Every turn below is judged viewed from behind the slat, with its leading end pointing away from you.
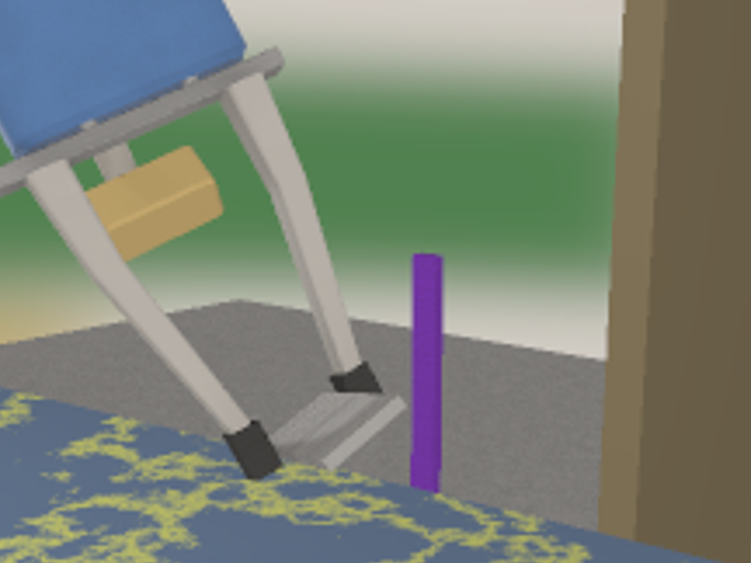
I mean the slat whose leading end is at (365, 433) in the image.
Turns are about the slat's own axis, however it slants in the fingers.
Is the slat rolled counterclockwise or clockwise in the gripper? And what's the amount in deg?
Clockwise, 11°
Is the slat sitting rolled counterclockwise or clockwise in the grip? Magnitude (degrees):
Clockwise, 11°
